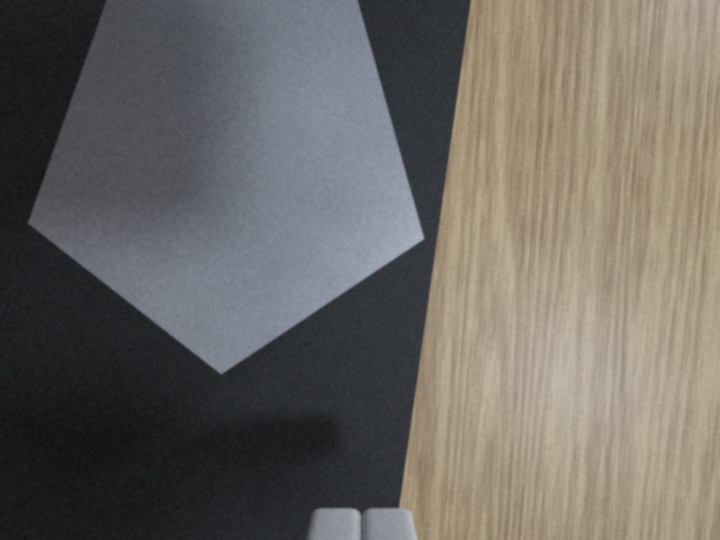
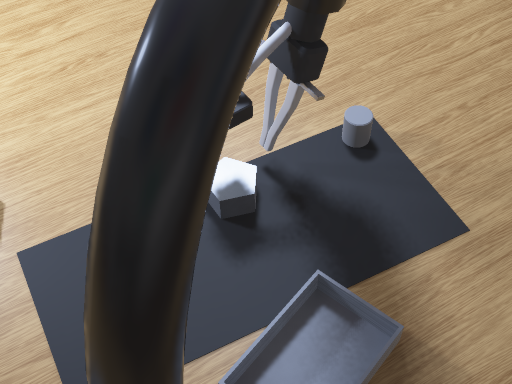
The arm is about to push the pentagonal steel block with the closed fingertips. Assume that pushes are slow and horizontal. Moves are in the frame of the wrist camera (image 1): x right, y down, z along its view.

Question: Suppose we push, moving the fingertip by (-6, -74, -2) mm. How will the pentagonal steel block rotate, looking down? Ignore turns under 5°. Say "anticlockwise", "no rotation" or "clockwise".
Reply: anticlockwise
